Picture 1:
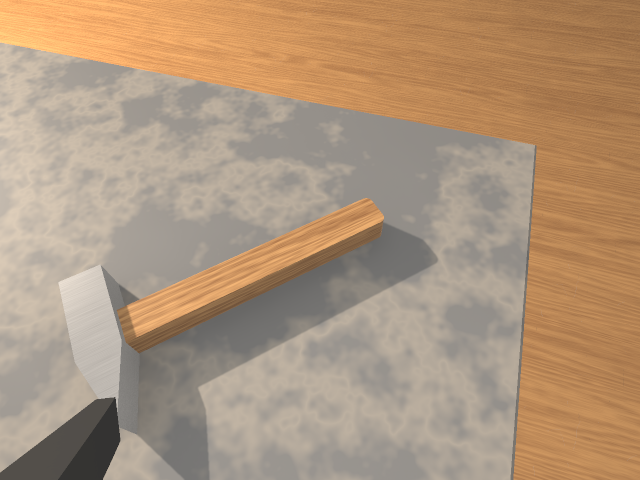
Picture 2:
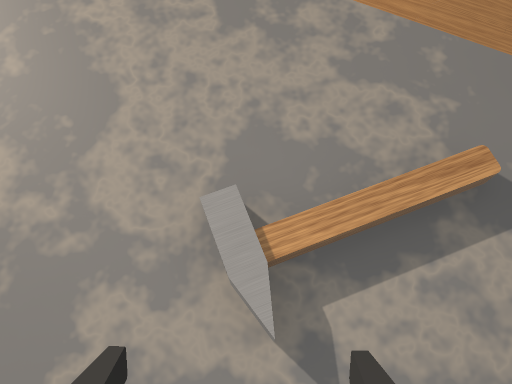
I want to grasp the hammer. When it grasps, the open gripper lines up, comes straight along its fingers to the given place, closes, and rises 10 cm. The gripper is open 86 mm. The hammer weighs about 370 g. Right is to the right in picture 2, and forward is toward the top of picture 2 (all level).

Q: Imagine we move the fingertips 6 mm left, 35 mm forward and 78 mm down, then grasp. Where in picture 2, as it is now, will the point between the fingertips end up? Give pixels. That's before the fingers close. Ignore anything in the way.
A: (234, 298)

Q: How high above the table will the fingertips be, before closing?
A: 13 mm

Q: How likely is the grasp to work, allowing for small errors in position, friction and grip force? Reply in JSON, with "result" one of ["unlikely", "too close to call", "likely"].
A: {"result": "too close to call"}
